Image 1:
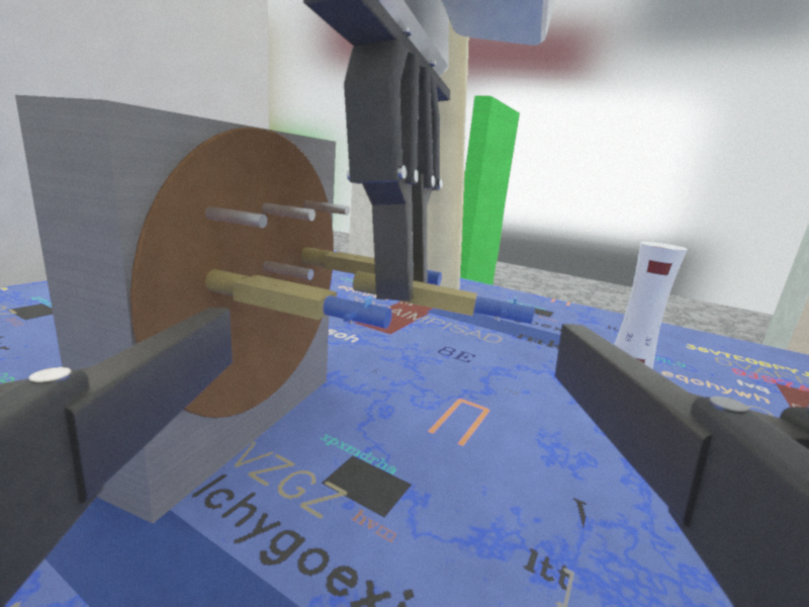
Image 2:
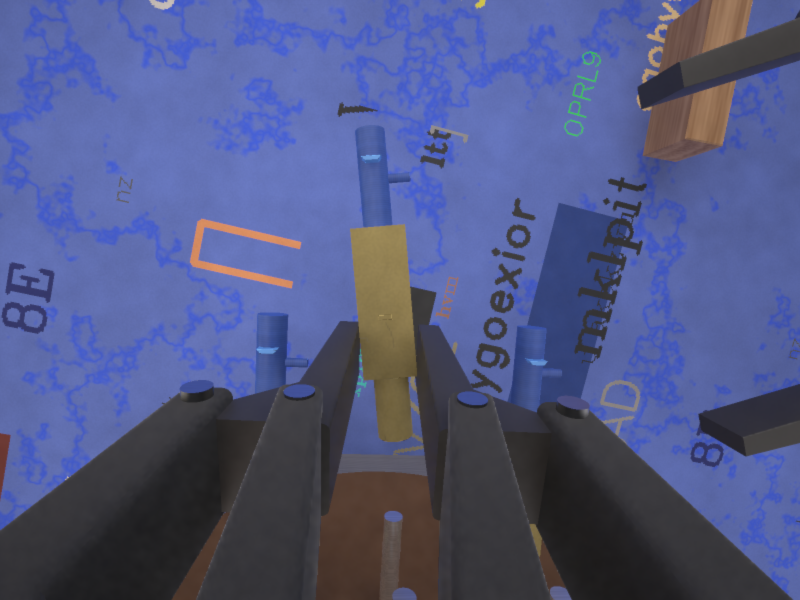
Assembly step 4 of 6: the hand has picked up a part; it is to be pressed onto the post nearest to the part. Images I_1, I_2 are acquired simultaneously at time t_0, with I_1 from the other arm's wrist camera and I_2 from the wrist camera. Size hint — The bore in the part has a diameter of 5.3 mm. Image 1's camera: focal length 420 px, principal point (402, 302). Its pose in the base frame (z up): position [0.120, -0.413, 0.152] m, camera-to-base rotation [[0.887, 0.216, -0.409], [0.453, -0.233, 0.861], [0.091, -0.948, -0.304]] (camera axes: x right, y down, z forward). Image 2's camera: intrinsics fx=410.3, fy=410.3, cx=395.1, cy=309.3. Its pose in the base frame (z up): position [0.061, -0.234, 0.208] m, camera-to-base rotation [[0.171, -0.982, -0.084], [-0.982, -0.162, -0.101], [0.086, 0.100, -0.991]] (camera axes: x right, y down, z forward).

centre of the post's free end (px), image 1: (310, 274)
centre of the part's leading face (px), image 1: (355, 280)
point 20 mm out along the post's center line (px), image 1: (347, 281)
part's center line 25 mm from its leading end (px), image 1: (407, 290)
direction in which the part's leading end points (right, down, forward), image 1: [-0.97, -0.19, 0.17]
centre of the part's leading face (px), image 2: (395, 435)
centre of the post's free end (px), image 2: (393, 516)
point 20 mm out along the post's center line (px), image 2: (397, 447)
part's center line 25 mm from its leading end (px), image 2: (388, 345)
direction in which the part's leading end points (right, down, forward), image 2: [0.08, 0.99, 0.06]
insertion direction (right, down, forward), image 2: [-0.06, 0.99, 0.10]
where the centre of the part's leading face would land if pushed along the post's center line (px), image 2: (390, 518)
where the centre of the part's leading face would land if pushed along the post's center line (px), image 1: (311, 272)
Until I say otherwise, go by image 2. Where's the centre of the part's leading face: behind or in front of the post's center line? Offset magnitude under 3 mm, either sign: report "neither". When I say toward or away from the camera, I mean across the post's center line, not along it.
neither
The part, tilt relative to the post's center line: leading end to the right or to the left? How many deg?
8.4° right
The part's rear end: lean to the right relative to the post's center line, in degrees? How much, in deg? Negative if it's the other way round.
-8.4
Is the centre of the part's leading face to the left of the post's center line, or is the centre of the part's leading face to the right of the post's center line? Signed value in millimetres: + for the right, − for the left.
-1
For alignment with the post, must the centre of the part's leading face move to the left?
no
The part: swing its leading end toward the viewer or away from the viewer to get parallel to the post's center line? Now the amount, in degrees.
1.6° away
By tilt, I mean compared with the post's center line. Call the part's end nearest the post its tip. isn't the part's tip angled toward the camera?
yes
